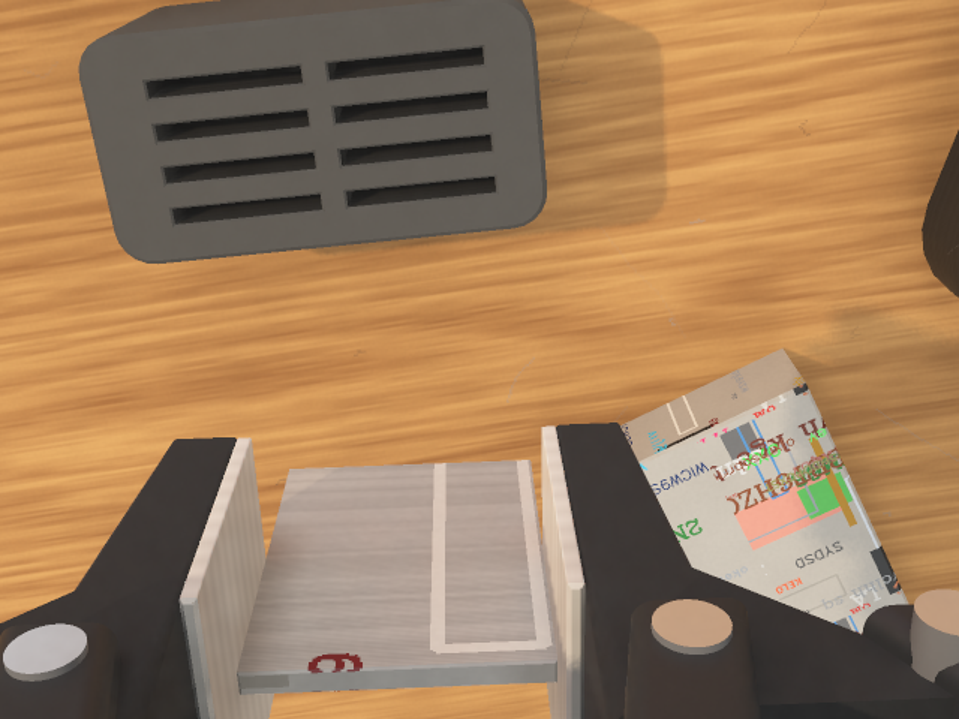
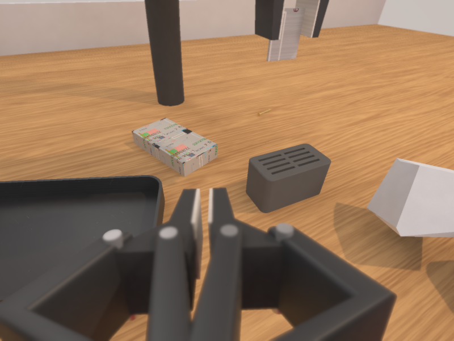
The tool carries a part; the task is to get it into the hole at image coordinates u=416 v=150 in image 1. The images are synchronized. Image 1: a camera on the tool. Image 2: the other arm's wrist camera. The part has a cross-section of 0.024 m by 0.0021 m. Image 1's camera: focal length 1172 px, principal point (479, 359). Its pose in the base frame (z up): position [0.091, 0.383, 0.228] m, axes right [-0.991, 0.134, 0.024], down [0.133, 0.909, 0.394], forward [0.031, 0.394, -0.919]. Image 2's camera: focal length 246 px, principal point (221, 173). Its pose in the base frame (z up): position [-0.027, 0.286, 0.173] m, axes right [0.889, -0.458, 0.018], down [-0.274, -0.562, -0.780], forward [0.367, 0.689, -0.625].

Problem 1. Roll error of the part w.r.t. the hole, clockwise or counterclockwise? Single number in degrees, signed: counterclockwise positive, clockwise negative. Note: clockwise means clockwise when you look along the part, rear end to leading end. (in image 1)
-4
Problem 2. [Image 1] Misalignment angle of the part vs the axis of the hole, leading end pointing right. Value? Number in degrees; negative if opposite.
0
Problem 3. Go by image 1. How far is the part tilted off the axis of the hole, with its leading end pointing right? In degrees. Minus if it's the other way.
0
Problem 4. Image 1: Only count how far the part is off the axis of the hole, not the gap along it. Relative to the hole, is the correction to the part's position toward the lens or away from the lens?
Toward the lens
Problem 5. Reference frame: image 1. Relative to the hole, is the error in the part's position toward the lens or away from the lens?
Away from the lens
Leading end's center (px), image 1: (410, 472)
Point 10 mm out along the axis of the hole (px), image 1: (414, 165)
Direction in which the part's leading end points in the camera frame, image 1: [-0.02, -0.39, 0.92]
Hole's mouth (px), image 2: (274, 161)
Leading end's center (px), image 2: (281, 59)
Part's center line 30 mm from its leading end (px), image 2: (288, 11)
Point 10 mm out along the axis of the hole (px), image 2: (275, 152)
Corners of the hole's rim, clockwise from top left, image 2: (262, 163), (284, 157), (285, 159), (263, 165)
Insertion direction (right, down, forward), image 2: [-0.02, 0.78, 0.62]
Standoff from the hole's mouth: 8.46 cm
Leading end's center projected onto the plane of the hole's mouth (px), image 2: (266, 154)
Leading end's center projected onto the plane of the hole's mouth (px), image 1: (426, 227)
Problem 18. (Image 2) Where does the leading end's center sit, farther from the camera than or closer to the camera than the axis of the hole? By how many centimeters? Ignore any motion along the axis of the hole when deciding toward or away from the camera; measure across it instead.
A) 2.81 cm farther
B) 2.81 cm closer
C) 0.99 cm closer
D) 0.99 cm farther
D
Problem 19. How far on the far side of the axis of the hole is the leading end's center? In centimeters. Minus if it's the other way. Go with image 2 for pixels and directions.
0.99
